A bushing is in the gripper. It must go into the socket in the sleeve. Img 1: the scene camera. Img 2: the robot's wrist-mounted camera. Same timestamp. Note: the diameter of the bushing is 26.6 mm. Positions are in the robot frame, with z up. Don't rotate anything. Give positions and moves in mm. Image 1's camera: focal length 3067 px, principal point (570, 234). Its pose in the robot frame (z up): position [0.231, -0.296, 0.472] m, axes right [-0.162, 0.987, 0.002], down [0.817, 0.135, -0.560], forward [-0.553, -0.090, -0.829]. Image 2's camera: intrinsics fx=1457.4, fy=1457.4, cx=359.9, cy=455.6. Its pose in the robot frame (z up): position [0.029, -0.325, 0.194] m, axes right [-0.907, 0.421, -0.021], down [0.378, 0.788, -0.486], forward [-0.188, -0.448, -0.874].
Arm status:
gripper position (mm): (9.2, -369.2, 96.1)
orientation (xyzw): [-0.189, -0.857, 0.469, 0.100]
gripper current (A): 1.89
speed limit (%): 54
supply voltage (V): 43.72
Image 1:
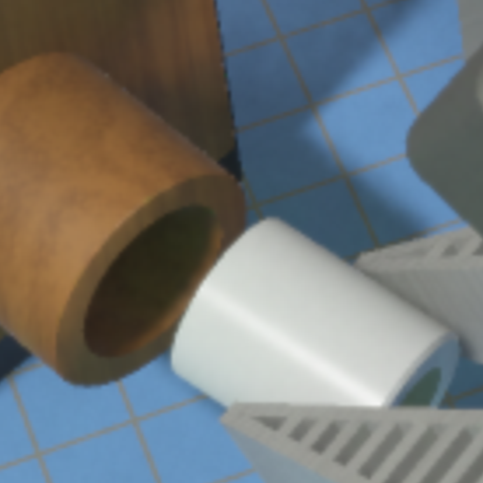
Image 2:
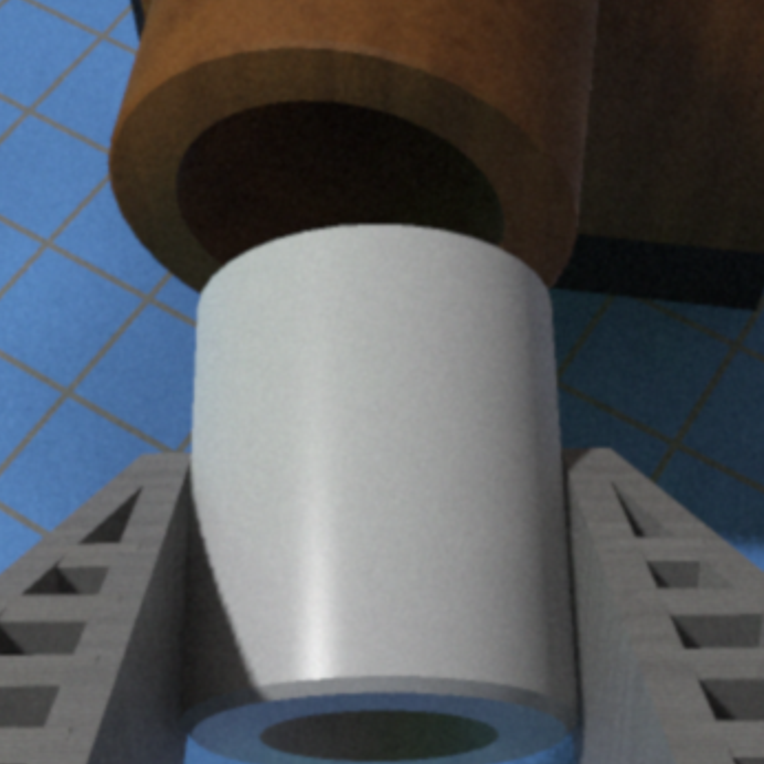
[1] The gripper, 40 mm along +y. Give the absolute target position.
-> (9.2, -329.2, 96.1)

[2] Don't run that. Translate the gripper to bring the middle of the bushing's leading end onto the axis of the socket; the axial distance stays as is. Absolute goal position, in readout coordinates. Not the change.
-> (13.0, -371.7, 93.4)
